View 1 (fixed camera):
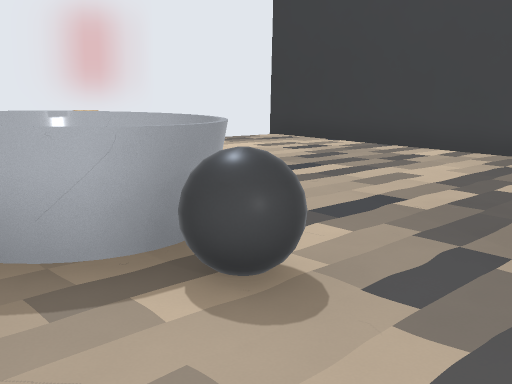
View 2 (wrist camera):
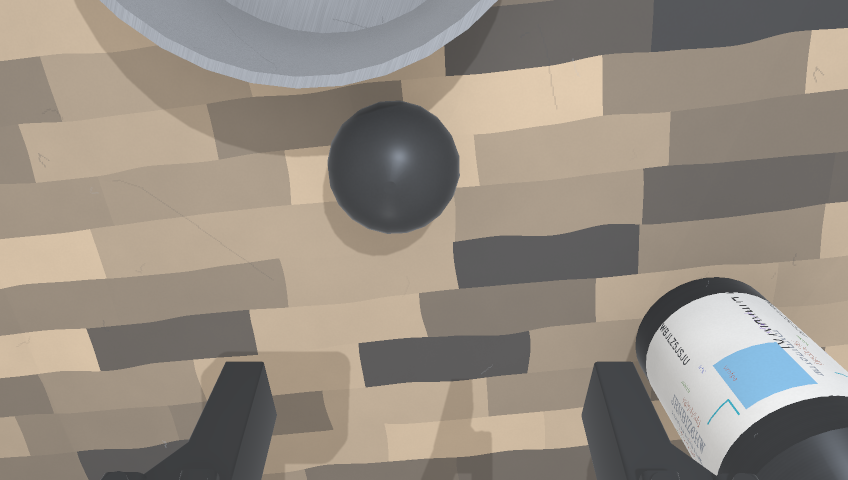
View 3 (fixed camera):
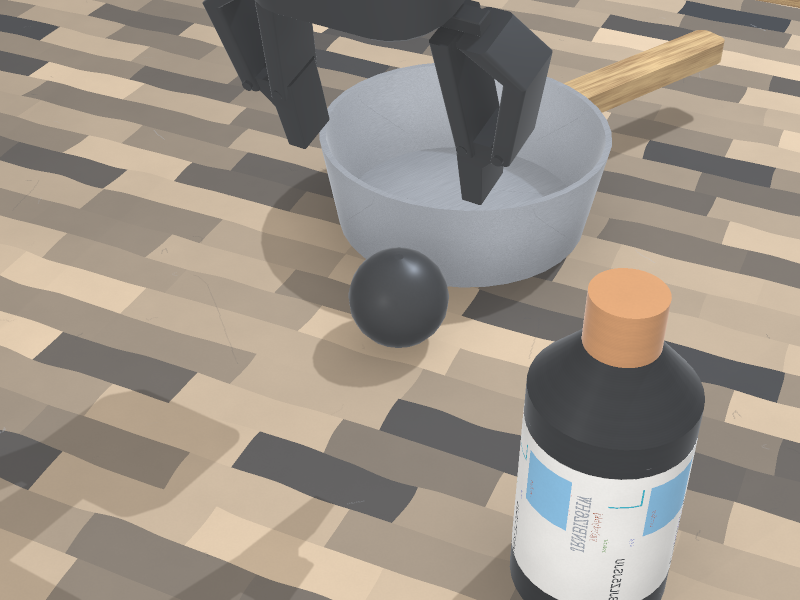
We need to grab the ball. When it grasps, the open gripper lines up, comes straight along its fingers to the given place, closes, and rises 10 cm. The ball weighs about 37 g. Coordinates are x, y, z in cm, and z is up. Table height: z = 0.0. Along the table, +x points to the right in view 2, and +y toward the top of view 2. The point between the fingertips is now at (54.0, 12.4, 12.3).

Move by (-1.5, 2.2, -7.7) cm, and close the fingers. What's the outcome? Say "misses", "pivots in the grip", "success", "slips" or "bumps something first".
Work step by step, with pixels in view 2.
Open fingertips: (276, 200) and (496, 199)
Their height above the table: 4.6 cm
Way in: clear.
The fingers overlap it by 0.2 cm from their tips.
They meet a corner or a slope.
That's too steep for friction to hold.
Answer: slips
